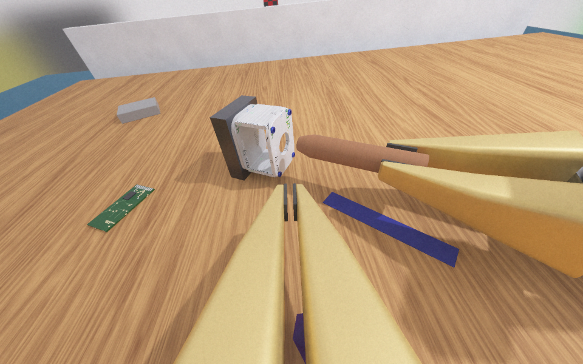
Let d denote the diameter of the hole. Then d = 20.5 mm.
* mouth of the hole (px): x=284, y=143
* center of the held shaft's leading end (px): x=299, y=143
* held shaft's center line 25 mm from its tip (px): x=327, y=149
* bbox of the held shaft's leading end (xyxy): [296, 136, 302, 150]
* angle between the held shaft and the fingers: 0°
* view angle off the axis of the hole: 66°
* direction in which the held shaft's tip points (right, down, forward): [-0.89, -0.25, 0.38]
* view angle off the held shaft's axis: 67°
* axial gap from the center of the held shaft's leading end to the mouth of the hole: 15.9 mm
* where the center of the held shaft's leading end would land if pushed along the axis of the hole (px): x=282, y=140
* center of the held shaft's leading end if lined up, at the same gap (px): x=301, y=146
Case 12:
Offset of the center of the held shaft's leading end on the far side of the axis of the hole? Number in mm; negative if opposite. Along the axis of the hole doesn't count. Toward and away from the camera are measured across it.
-5.3
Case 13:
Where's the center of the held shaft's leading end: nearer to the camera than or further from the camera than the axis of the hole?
nearer
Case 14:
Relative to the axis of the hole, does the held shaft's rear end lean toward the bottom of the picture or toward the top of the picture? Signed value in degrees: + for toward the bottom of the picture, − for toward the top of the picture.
2
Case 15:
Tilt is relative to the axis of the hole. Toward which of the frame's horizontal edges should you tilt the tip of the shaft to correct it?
Toward the bottom edge
